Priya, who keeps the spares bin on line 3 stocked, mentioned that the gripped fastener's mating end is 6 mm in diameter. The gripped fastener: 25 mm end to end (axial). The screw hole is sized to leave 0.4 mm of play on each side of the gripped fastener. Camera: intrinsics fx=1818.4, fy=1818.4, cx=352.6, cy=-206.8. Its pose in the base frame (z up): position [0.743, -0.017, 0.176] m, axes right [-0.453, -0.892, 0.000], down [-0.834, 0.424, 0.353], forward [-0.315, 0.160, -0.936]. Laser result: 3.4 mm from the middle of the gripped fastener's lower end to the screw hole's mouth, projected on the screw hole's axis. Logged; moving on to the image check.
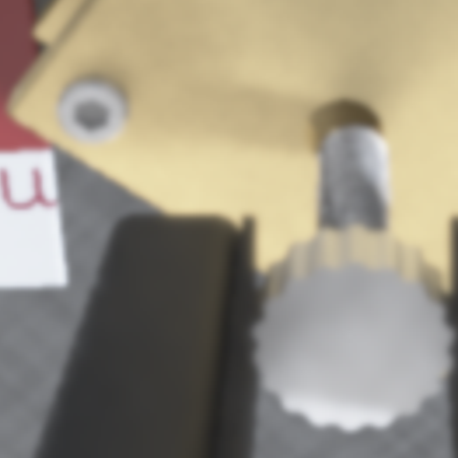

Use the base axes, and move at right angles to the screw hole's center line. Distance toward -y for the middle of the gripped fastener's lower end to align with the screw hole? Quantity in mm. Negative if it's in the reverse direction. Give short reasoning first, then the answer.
Move to the right ≈ -0.8 mm, along [-0.46, -0.89, 0.00]
Move further from the camera ≈ -0.1 mm, along [-0.89, 0.46, 0.00]
y: -0.8 × -0.89 + -0.1 × 0.46 = 0.7 mm
Answer: -0.7
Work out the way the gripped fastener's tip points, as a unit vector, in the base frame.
[0.00, 0.00, -1.00]
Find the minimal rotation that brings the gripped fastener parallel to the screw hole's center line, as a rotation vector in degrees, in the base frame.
[0, 0, 0]
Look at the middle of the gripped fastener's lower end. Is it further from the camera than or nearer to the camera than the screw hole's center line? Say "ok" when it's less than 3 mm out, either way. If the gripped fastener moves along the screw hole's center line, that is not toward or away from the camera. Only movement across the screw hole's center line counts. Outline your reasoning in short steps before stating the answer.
Tip at (353, 155), screw hole at (344, 133)
Gap along the axis ≈ 3.4 mm
Pushed straight in, it lands at (353, 134)
Its miss has a component of 1.5 px further from the camera
Scale that way ≈ 10.11 px/mm
Offset = 1.5 / 10.11 = 0.1 mm
Answer: ok
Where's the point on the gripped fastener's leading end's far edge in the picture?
(352, 185)
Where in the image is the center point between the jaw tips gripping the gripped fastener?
(353, 297)
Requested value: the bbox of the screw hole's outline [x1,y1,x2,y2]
[304, 98, 383, 167]
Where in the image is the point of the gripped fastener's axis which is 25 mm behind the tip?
(353, 344)
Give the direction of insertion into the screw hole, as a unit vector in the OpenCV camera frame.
[0.00, -0.35, 0.94]
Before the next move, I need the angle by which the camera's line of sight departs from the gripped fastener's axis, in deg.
32 degrees
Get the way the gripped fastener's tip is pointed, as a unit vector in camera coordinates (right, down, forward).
[0.00, -0.35, 0.94]
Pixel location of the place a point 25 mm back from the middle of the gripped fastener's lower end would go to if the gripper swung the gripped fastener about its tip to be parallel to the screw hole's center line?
(353, 344)
